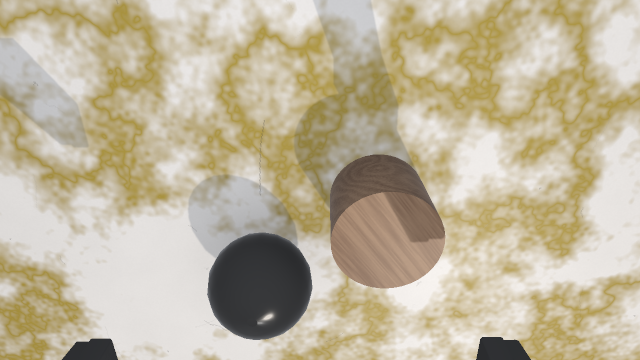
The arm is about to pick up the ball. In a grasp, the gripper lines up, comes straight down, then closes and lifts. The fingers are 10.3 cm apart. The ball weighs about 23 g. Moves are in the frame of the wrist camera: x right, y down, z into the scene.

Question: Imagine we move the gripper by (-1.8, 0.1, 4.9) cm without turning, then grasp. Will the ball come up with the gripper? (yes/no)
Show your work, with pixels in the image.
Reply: Open fingertips: (134, 309) and (384, 308)
Their height above the table: 2.5 cm
Way in: clear.
The fingers overlap it by 1.7 cm from their tips.
Width at the pads: 4.0 cm
Once gripped, the pads press on it about 15° from head-on.
Weight: about 23 g
Center of mass: (260, 284), 0.9 cm horizontally from the middle of where it's gripped
The pads can hold that.
Answer: yes

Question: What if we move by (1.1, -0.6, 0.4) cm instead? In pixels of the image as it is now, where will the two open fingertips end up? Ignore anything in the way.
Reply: (162, 332) and (507, 331)

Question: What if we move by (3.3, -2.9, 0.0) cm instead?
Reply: (233, 258) and (592, 255)

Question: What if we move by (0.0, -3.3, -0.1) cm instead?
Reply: (117, 245) and (476, 242)

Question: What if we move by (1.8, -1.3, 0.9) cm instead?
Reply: (190, 304) and (522, 303)

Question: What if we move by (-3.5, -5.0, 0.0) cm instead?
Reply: (0, 186) and (354, 182)

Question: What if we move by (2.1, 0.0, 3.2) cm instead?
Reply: (218, 321) and (500, 319)

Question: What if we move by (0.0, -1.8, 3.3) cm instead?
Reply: (162, 271) and (441, 269)
